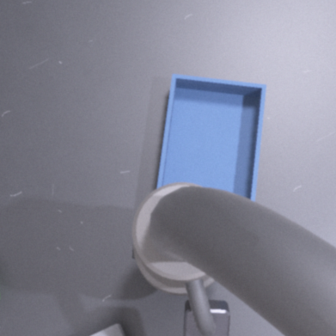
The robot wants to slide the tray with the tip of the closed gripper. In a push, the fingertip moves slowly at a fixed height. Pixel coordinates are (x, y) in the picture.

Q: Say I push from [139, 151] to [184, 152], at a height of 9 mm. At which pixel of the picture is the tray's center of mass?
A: [210, 155]

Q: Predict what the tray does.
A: It slides along with almost no turn.
